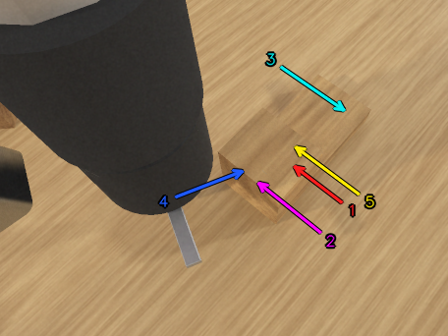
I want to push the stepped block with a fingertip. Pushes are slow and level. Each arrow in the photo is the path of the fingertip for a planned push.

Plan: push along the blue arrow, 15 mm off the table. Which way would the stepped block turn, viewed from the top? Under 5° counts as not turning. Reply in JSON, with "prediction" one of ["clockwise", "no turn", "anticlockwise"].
{"prediction": "no turn"}
